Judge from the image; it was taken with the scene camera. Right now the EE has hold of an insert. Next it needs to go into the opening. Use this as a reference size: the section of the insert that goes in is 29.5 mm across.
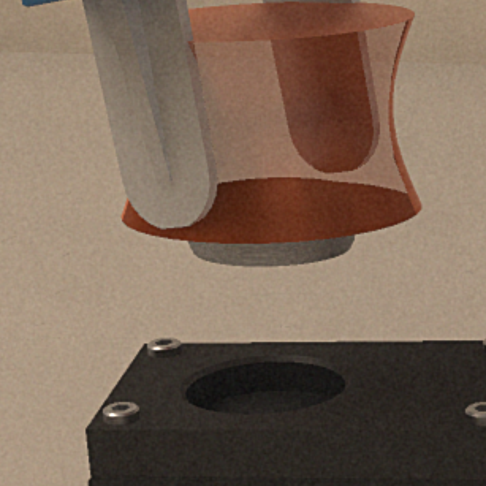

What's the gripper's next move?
Tilt the insert's rear end 2.4° left and 3.4° closer to the camera, pivoting on its lower end. Shift the insert 3.5 mm left and 12.3 mm farther from the camera. Then guide it straight in.
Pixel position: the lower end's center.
(271, 248)
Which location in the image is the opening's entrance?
(264, 383)
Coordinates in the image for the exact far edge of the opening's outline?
(262, 357)
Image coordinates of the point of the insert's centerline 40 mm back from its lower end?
(261, 27)
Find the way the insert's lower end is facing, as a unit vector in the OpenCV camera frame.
[0.07, 0.99, 0.16]
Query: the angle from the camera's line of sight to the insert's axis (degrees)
77.0°
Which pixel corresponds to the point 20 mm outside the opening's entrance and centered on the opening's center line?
(255, 281)
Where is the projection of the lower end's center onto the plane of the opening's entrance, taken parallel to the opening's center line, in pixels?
(285, 405)
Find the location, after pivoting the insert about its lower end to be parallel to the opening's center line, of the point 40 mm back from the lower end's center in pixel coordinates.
(252, 29)
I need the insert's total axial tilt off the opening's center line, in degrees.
4.2°
